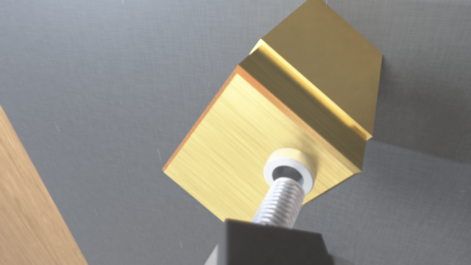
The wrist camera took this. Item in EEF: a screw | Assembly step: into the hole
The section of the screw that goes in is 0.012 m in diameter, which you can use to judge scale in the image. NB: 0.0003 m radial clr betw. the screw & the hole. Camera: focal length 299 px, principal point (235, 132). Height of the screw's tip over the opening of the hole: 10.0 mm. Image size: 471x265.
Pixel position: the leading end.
(288, 190)
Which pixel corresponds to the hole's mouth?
(287, 178)
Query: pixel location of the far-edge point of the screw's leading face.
(284, 201)
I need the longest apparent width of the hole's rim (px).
34 px
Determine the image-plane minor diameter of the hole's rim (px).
24 px
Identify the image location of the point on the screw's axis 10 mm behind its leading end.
(279, 210)
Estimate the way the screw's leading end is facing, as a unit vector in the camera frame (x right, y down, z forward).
[0.44, -0.48, 0.76]
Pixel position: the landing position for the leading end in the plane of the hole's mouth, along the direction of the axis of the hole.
(296, 172)
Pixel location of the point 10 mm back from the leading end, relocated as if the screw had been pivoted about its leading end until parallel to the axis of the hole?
(280, 211)
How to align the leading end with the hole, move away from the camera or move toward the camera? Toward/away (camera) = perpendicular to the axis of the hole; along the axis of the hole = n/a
away
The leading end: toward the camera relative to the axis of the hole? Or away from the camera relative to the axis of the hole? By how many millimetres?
toward, 4.5 mm
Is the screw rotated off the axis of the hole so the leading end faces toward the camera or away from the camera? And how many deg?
away, 2°
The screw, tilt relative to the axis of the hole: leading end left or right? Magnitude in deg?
right, 3°
